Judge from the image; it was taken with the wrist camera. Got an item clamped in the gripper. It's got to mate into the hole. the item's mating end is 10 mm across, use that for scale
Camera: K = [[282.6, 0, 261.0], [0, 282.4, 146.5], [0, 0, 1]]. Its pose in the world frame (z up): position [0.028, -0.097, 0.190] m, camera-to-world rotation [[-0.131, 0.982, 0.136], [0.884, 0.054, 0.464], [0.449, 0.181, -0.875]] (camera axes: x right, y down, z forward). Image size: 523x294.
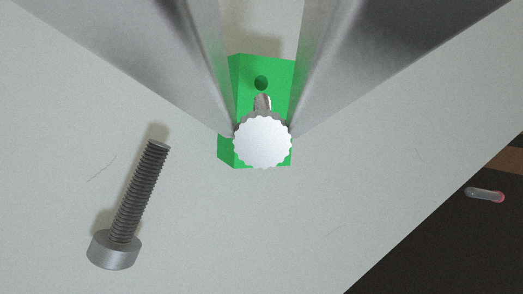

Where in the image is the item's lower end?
[261, 100]
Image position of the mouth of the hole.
[261, 83]
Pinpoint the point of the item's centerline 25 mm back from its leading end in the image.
[262, 114]
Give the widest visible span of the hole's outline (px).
16
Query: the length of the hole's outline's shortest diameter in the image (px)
14
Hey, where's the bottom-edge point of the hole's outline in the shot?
[261, 90]
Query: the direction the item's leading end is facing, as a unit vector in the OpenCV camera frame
[0.00, -0.44, 0.90]
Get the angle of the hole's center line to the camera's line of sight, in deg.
27
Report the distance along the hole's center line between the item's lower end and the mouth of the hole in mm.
20 mm
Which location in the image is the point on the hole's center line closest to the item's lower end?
[276, 82]
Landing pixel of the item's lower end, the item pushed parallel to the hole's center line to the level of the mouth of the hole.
[248, 99]
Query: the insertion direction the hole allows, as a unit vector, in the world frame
[0.00, 0.00, -1.00]
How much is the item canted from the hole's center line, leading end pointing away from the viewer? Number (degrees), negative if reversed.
26
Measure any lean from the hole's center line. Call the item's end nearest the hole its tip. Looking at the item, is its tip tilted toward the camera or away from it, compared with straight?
away
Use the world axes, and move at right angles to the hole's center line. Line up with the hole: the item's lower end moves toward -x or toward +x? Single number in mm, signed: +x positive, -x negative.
-12
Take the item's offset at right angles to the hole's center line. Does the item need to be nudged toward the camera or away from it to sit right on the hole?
Away from it
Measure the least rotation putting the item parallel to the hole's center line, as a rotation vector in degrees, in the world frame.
[-24, -18, 0]
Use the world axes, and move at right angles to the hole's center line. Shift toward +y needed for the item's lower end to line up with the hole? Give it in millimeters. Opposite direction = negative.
8
